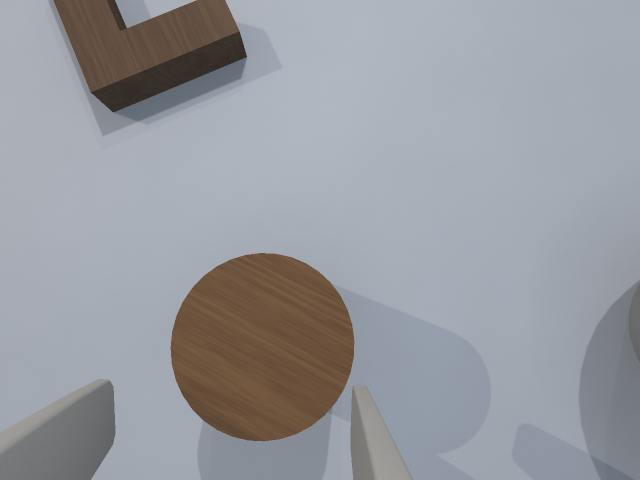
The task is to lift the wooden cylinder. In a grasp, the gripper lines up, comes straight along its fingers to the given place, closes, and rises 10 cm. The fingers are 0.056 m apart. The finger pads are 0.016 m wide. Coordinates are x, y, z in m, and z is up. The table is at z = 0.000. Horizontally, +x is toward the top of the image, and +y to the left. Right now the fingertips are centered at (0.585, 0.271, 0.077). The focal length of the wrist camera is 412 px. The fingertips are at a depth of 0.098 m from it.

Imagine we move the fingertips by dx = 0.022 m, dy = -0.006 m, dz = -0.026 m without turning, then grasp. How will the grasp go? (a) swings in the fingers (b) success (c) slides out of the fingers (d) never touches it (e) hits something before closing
b

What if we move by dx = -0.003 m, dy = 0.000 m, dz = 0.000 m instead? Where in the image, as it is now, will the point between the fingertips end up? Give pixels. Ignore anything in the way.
(232, 424)

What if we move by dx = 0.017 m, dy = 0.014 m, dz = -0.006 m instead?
(184, 337)
